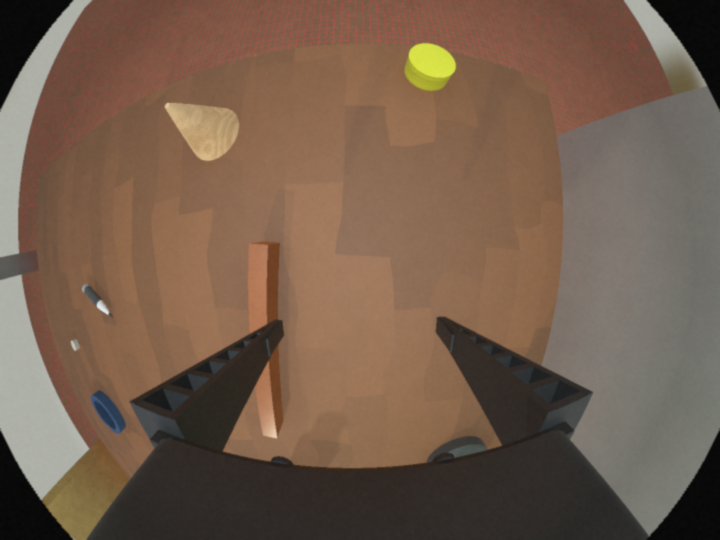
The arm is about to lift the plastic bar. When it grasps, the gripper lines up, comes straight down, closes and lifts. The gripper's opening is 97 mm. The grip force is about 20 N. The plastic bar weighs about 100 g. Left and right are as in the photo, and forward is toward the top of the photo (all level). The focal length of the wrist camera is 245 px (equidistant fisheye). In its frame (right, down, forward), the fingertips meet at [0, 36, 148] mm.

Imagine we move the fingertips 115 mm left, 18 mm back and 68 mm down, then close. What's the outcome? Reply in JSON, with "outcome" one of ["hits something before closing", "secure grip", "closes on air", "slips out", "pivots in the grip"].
{"outcome": "secure grip"}
